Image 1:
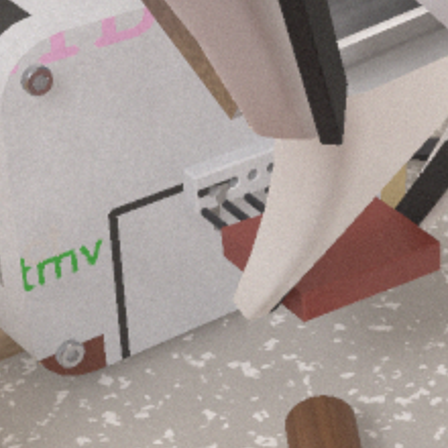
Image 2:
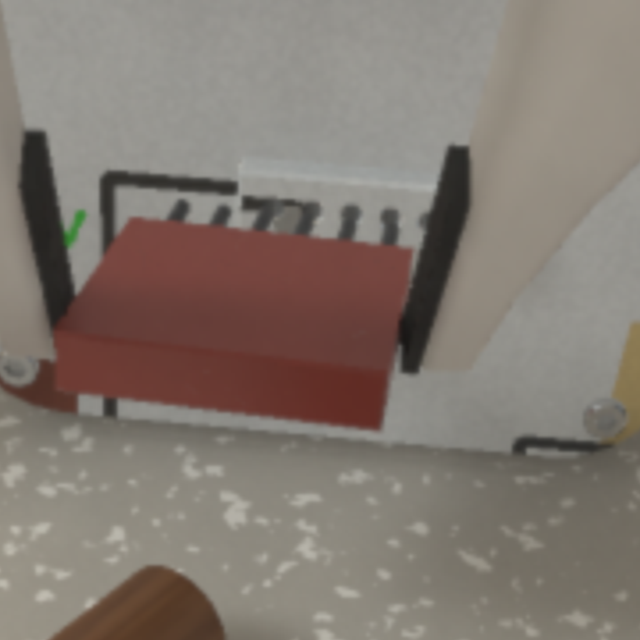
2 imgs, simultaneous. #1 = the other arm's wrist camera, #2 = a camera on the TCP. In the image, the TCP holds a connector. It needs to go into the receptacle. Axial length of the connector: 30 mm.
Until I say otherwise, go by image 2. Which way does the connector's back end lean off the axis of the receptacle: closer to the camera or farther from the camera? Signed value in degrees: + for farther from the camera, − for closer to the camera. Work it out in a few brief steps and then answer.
If it were straight, the connector would be seen about 25° from end-on
It's seen about 22° from end-on
Its back end leans 25 - 22 = 3° closer to the camera, so its tip points farther from the camera
Answer: -3
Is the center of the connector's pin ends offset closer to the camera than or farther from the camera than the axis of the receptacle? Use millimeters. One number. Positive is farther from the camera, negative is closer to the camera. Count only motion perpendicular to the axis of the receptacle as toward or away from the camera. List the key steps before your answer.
Image 2: tip at (286, 218), receptacle at (371, 217)
Image 1: tip at (258, 193), receptacle at (263, 171)
Let g be the gap along the axis, d the offset away from image 2's camera, and s the offset to the right in image 2
s ≈ -7.2 mm
In image 2 it looks 0.2 mm out along the axis: 0.42 g + 0.9 d + 0.06 s = 0.2
In image 1 it looks 1.2 mm out along the axis: 0.72 g + 0.51 d + 0.47 s = 1.2
Solving: g = 8.8 mm, d = -3.4 mm
Answer: -3.4
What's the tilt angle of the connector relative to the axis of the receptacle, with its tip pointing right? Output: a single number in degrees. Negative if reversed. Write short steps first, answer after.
Tip at (286, 218)
20 mm back along its center line: (243, 320)
If it were straight, that would be at (269, 340)
The difference has a component of 27.1 px left
At about 14.03 px/mm, that's 27.1 / 14.03 = 1.9 mm
Its back end leans asin(1.9 / 20) = 5° that way, so its tip points right
Answer: 5
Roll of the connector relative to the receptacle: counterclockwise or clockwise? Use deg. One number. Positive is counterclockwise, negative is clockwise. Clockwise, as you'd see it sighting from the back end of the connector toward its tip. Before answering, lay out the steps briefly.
Across its tip, its midline runs from (177, 206) to (397, 231)
Matched to the receptacle, that would run from (177, 204) to (397, 232)
So it's rolled about 1° counterclockwise
Answer: 1
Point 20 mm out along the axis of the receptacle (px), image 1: (347, 230)
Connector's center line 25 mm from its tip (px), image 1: (354, 267)
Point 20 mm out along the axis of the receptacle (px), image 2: (367, 329)
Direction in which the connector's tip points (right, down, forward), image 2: [0.17, -0.57, 0.81]
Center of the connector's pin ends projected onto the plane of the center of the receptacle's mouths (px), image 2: (292, 174)
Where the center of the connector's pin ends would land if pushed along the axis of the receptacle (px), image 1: (221, 167)
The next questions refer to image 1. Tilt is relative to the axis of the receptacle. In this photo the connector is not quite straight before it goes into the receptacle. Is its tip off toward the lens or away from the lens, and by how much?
Away from the lens, 7°
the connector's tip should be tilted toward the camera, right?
yes
